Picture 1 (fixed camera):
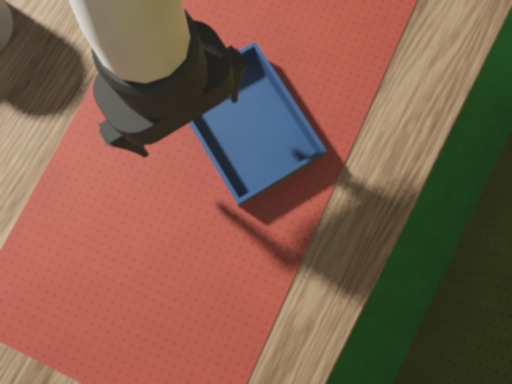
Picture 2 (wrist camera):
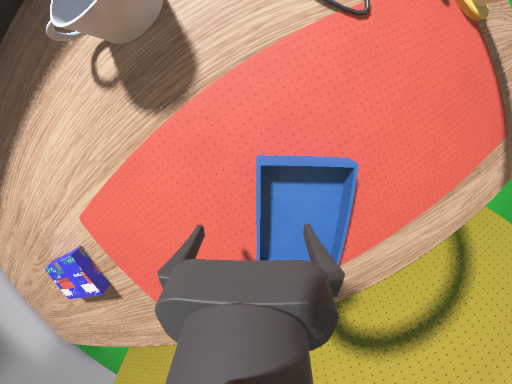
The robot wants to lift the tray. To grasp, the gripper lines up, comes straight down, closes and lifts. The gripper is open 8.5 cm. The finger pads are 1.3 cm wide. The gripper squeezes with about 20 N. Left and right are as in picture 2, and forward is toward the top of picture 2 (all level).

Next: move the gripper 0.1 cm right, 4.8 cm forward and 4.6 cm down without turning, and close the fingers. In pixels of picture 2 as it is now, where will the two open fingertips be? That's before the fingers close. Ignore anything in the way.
[212, 162] and [300, 160]

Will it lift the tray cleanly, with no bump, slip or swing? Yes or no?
No

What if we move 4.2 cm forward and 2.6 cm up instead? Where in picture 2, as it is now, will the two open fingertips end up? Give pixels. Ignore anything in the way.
[188, 197] and [316, 196]

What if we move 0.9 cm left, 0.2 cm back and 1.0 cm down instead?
[198, 225] and [292, 225]

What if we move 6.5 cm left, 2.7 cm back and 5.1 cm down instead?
[166, 224] and [235, 225]
